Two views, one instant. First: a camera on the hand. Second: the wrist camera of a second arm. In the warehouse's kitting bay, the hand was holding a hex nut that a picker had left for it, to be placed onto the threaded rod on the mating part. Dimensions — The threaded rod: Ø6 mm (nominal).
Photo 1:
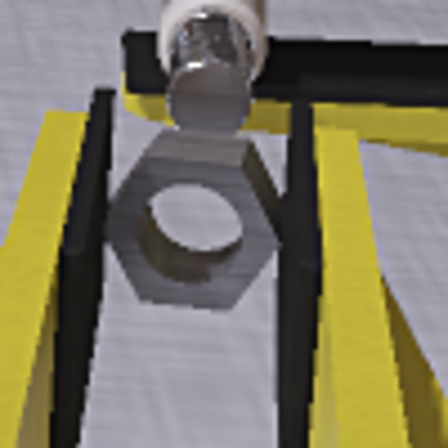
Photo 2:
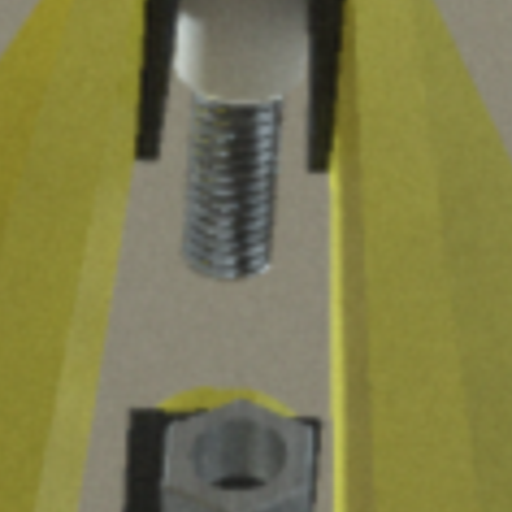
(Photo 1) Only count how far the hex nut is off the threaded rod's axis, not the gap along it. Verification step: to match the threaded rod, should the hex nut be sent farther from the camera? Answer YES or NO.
NO
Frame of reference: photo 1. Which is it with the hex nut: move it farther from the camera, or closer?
Move it closer to the camera, 1.8 mm.
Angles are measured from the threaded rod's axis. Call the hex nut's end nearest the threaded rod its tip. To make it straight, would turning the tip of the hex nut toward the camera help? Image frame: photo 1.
No
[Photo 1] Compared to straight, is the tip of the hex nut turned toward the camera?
Yes
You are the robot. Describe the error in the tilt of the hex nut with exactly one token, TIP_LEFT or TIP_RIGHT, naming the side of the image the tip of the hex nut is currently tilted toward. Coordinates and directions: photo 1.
TIP_RIGHT
